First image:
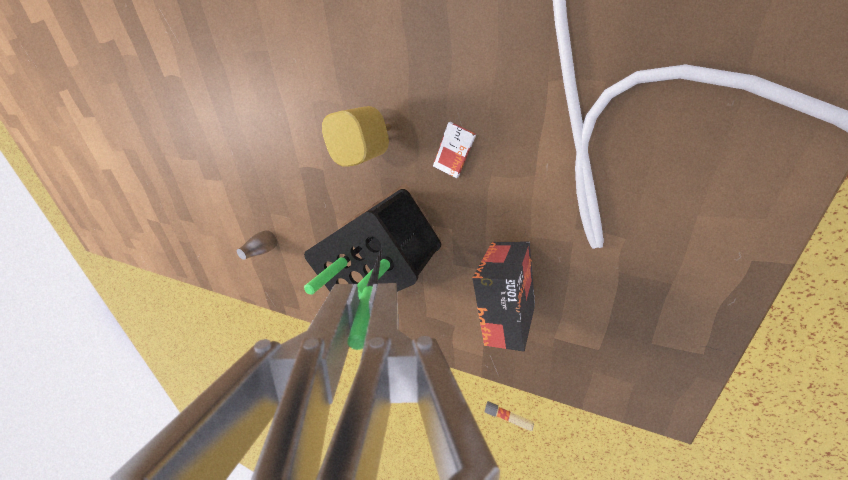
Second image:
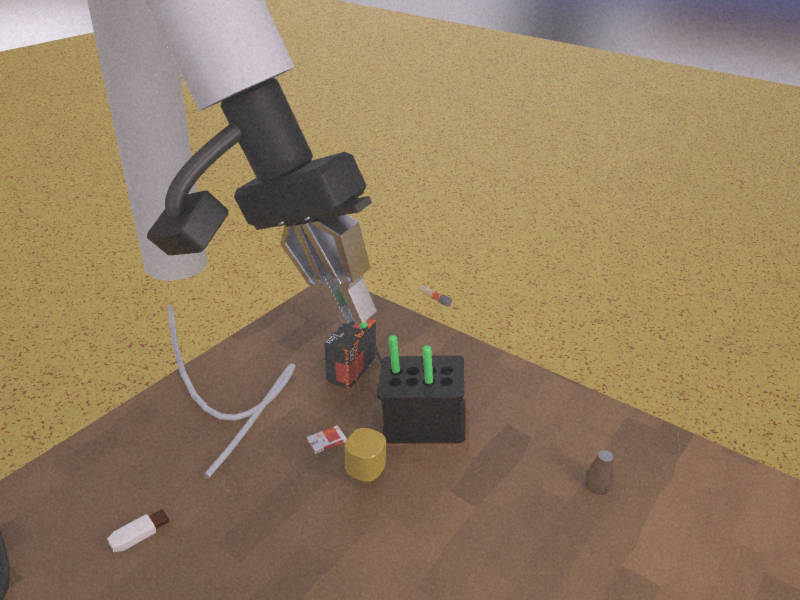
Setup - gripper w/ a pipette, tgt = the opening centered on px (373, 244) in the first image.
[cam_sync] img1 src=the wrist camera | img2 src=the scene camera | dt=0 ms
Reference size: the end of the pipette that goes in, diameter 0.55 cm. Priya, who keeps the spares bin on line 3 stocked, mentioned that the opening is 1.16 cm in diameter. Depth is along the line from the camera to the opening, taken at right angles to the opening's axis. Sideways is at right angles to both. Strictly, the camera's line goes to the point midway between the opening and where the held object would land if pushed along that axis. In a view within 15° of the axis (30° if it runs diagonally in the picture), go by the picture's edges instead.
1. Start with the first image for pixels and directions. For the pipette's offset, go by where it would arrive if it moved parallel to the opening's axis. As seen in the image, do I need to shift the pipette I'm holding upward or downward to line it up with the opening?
upward
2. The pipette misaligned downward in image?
Yes
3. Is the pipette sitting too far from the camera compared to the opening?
No
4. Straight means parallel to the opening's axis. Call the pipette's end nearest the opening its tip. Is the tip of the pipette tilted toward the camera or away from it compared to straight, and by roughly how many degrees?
Away from the camera, 18.2°
